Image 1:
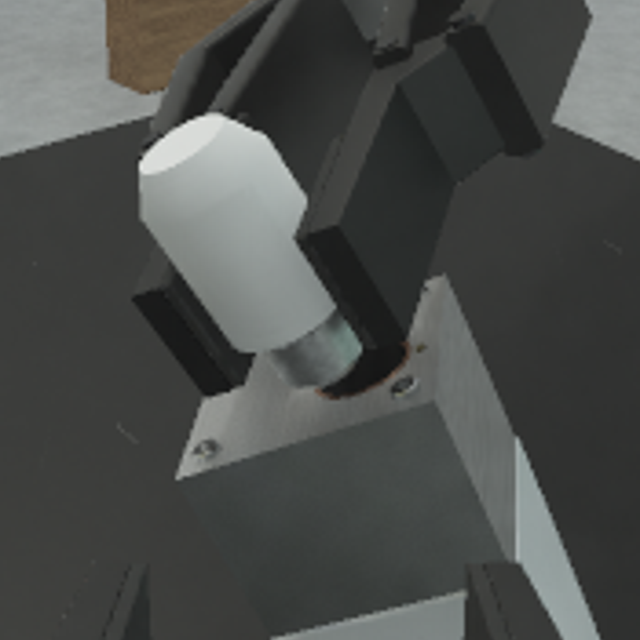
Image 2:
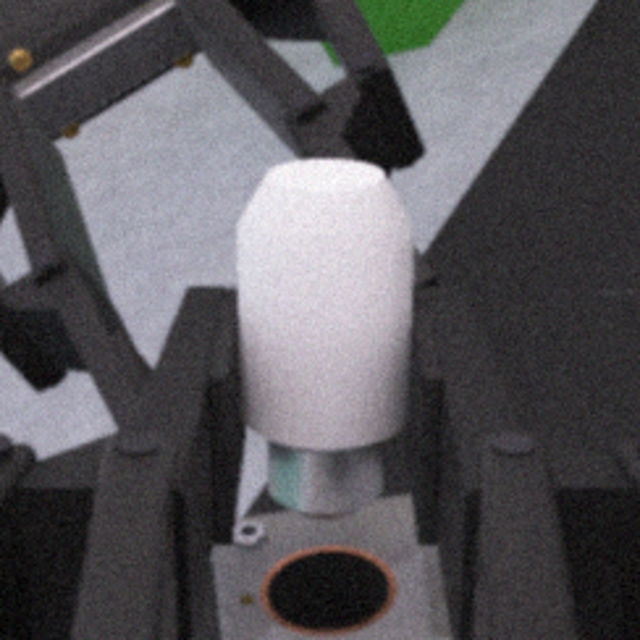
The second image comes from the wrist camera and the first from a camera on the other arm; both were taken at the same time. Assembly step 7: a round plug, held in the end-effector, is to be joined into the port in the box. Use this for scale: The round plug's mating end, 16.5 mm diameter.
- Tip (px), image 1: (329, 365)
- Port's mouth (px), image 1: (361, 367)
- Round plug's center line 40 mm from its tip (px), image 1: (207, 183)
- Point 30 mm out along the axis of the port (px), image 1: (292, 227)
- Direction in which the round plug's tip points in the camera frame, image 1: [0.48, 0.63, 0.61]
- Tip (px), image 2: (325, 499)
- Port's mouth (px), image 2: (328, 589)
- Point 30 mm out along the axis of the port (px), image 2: (316, 406)
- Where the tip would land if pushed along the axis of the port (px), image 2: (328, 542)
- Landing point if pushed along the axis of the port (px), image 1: (347, 400)
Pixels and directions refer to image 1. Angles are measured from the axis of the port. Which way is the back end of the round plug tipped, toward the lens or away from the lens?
Toward the lens
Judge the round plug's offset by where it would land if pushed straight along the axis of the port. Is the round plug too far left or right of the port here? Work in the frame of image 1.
left
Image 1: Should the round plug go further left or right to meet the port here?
right
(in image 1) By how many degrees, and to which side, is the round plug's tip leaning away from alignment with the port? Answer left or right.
6 degrees, right
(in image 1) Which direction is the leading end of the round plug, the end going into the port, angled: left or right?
right
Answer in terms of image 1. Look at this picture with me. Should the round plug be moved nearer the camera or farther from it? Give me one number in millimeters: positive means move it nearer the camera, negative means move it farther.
-9 mm
